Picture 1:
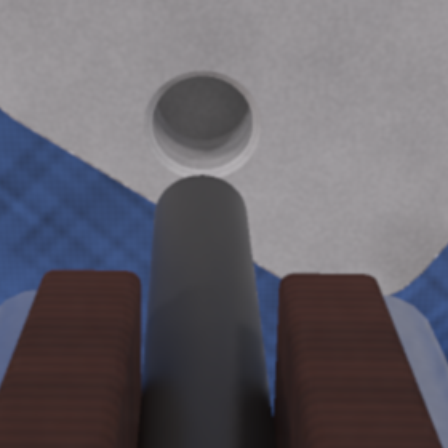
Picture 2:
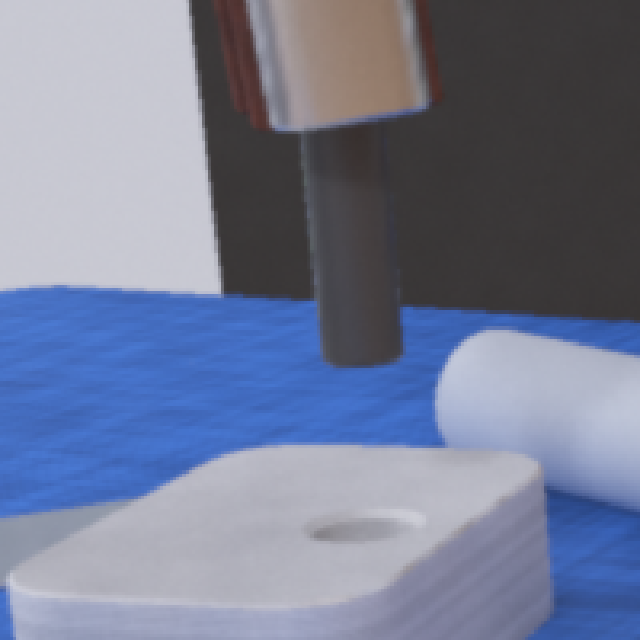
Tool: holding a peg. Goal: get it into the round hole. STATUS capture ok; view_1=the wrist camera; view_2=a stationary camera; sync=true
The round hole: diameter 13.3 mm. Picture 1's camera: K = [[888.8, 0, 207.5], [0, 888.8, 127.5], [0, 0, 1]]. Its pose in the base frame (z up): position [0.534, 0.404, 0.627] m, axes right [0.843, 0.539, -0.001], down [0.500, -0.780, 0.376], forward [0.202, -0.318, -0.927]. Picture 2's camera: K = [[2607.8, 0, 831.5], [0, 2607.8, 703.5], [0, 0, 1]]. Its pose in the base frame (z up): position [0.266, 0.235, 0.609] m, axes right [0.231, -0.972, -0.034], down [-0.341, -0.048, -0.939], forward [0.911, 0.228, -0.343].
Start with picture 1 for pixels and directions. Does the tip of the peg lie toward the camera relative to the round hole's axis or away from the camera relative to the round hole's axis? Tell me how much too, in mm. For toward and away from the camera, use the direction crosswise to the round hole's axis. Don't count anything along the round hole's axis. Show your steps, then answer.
Picture 1: tip at (200, 213), round hole at (202, 126)
Picture 2: tip at (363, 361), round hole at (364, 524)
Let g be the gap along the axis, d the offset away from picture 1's camera, and s the offset to the right in picture 1
s ≈ 0.0 mm
In picture 1 it looks 9.5 mm out along the axis: 0.38 g + 0.93 d = 9.5
In picture 2 it looks 19.9 mm out along the axis: 0.96 g + 0.03 d + 0.27 s = 19.9
Solving: g = 20.7 mm, d = 1.8 mm
=> away, 1.8 mm

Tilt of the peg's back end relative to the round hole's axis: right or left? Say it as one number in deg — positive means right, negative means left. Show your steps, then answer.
Tip at (200, 213)
30 mm back along its center line: (205, 394)
If it were straight, that would be at (197, 391)
The difference has a component of 7.8 px right
At about 12.78 px/mm, that's 7.8 / 12.78 = 0.6 mm
Its back end leans asin(0.6 / 30) = 1° that way, so its tip points left
=> +1

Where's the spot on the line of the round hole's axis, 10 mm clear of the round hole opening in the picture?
(202, 158)

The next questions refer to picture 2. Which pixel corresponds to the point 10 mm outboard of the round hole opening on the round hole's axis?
(356, 446)

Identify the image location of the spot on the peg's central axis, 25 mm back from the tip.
(345, 154)

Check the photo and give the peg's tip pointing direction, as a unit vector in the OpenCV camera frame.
[0.03, 0.95, 0.32]

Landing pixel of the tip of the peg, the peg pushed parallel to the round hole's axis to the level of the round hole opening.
(379, 523)

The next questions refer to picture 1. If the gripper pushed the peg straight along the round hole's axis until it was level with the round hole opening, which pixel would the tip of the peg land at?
(202, 140)

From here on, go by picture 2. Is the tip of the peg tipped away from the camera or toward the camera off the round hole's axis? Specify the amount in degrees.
toward, 1 degree

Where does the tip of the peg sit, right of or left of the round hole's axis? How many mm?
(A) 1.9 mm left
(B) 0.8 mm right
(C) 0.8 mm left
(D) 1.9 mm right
D
